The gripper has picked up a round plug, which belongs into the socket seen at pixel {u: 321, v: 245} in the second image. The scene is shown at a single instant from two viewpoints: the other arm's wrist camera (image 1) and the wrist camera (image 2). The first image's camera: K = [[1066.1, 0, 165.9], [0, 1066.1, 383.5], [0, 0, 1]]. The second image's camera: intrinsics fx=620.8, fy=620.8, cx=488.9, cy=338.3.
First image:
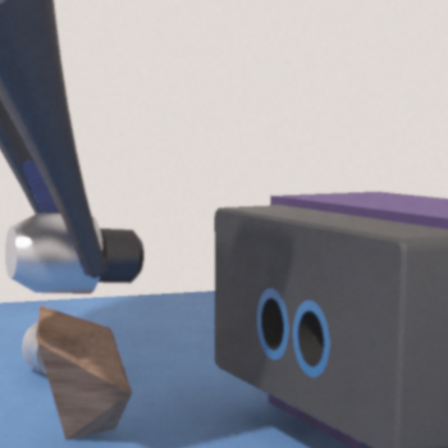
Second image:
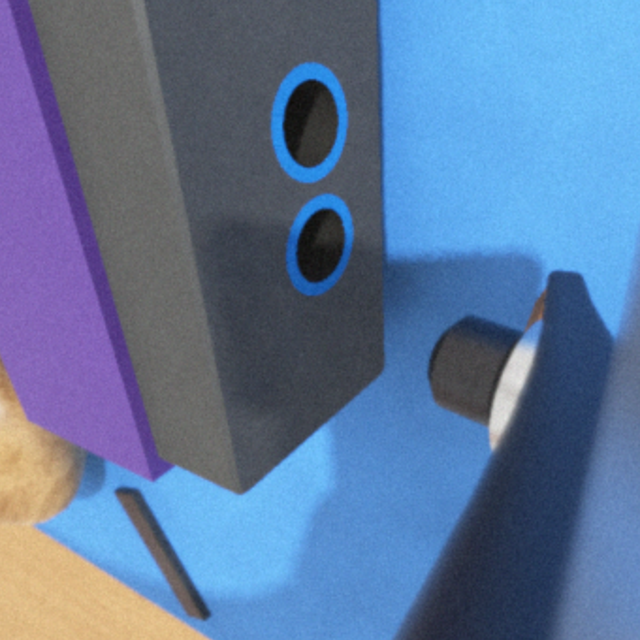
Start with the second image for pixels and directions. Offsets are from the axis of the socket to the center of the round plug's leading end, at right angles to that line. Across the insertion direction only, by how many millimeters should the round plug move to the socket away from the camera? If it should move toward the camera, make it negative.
+18.7 mm
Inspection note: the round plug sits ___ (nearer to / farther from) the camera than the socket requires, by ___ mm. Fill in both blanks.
Nearer to, 18.7 mm
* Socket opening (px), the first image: (272, 324)
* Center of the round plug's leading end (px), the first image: (138, 256)
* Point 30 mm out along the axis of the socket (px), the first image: (178, 332)
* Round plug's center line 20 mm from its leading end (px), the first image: (69, 254)
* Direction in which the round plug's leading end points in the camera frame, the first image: [0.93, -0.01, 0.37]
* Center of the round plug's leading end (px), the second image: (447, 357)
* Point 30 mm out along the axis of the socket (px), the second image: (449, 282)
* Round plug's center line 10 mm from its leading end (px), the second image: (503, 378)
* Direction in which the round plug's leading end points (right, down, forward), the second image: [-0.86, -0.31, 0.41]
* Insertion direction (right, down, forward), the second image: [-0.90, -0.28, 0.33]
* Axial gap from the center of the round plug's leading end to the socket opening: 41.7 mm
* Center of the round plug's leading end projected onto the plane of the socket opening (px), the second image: (241, 288)
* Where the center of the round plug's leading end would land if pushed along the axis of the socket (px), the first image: (273, 248)
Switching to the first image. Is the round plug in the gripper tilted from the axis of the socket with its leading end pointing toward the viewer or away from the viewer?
Away
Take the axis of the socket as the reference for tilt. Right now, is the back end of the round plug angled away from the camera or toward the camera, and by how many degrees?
Toward the camera, 2 degrees
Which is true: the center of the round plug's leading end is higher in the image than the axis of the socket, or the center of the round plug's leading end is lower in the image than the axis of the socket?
Higher
